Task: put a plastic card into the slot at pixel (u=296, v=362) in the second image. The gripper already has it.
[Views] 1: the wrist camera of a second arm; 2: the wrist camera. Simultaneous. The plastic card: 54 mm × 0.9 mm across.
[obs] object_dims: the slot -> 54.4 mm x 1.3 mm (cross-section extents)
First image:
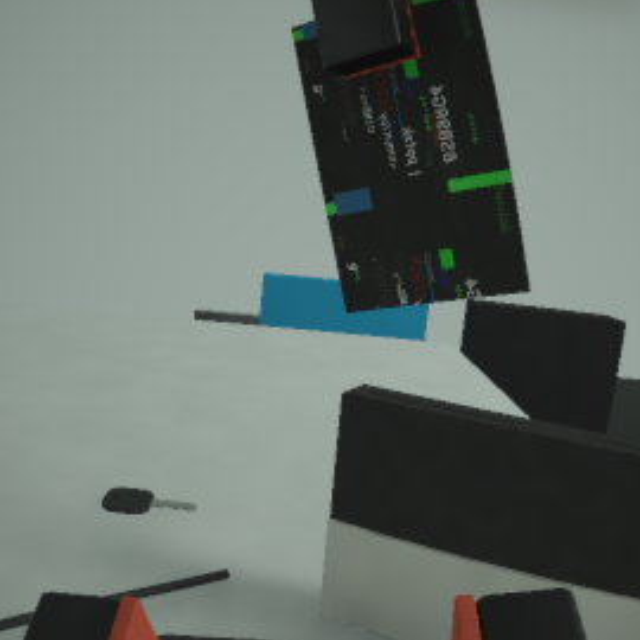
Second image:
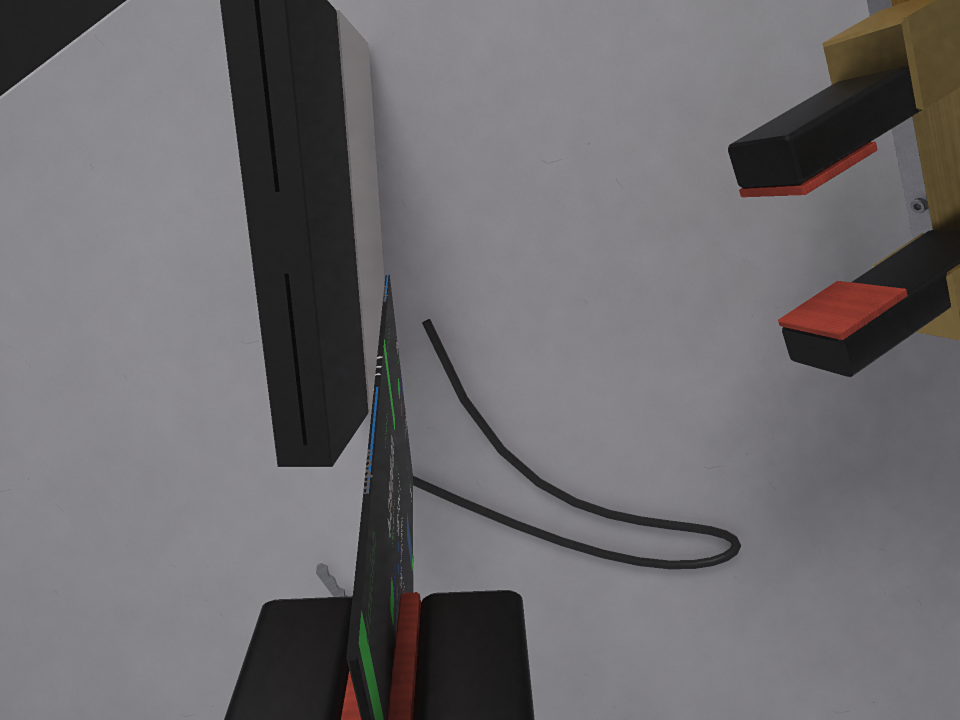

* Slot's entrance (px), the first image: [441, 407]
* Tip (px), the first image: [434, 302]
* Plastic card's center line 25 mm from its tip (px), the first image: [418, 212]
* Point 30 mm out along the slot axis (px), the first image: [452, 322]
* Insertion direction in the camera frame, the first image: [-0.11, 0.98, 0.19]
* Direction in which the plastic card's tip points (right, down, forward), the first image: [0.18, 0.96, 0.22]
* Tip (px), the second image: [400, 383]
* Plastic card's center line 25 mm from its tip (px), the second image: [398, 450]
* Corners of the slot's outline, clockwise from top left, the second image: [284, 277], [288, 276], [307, 442], [303, 442]
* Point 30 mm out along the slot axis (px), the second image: [254, 393]
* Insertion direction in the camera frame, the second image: [0.05, -0.25, 0.97]
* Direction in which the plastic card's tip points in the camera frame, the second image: [-0.10, -0.48, 0.87]
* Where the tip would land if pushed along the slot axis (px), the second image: [424, 343]
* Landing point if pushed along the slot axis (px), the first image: [416, 440]

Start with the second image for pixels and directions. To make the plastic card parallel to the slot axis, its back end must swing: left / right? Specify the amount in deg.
9 deg left

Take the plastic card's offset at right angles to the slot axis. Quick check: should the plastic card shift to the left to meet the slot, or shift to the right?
It should shift to the left.

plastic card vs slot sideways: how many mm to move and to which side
40 mm, left

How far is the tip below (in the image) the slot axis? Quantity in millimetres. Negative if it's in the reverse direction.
-7

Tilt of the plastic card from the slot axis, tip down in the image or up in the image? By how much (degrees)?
14 deg up
